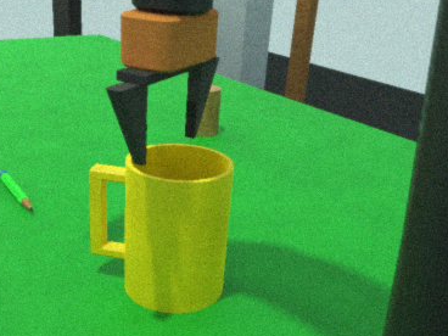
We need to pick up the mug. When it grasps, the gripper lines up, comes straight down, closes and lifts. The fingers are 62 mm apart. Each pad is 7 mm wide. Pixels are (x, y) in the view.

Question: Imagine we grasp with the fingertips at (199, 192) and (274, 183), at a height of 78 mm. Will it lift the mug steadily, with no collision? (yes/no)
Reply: yes
